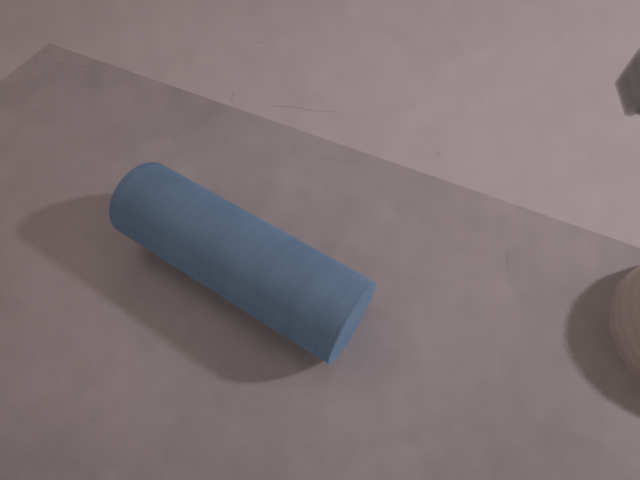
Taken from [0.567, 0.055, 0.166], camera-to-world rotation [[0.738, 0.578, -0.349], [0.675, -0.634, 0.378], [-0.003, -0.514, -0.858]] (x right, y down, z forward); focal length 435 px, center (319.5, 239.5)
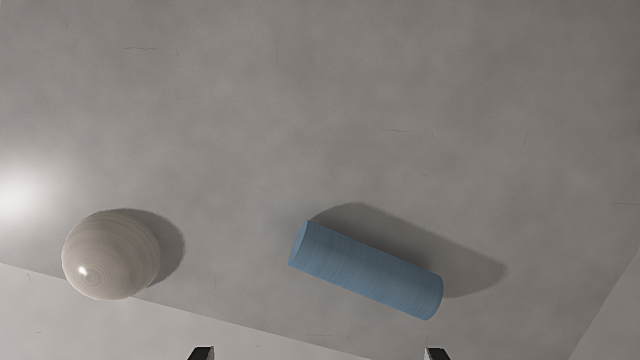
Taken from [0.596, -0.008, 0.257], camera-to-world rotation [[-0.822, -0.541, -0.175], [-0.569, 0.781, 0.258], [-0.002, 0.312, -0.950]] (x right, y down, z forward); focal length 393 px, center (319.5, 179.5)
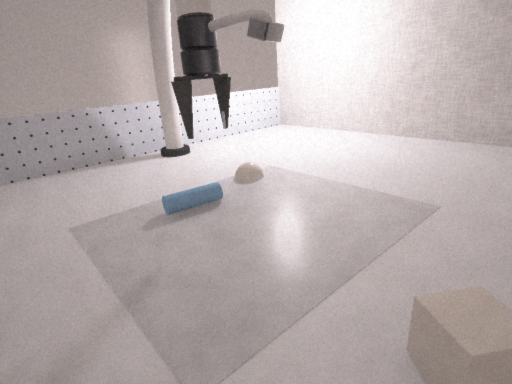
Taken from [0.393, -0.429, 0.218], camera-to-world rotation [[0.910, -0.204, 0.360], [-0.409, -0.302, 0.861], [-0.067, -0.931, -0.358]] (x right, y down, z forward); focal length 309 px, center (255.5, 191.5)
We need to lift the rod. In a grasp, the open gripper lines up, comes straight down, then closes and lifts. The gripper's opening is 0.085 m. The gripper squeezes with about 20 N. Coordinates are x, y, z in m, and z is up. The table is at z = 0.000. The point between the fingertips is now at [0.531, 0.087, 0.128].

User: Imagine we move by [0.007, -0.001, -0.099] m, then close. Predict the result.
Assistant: A finger catches its edge, and pushes it aside.
